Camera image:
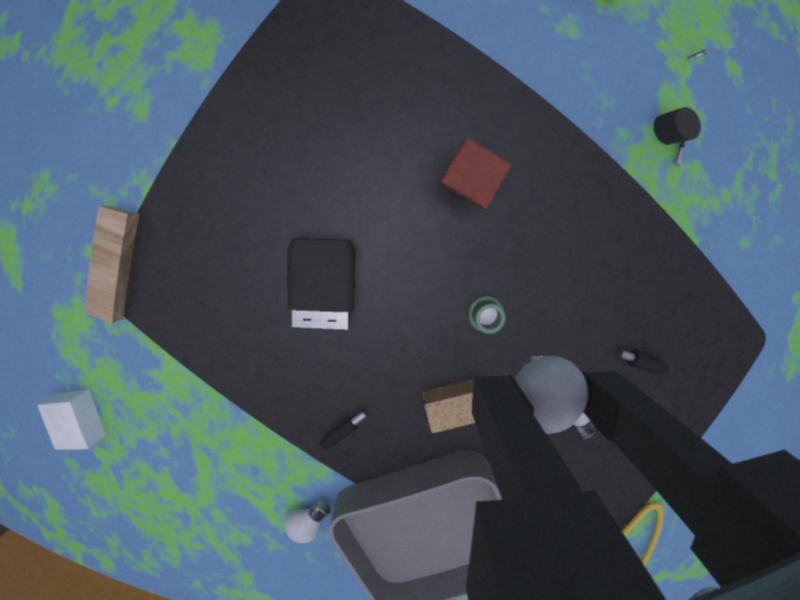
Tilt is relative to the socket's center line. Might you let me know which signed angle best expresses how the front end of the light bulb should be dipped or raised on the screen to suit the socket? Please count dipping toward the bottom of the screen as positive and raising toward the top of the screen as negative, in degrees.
-1.7°
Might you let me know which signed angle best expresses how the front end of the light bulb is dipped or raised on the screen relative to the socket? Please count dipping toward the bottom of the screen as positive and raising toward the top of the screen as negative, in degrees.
+1.7°
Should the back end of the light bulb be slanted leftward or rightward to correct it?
It should be slanted rightward.
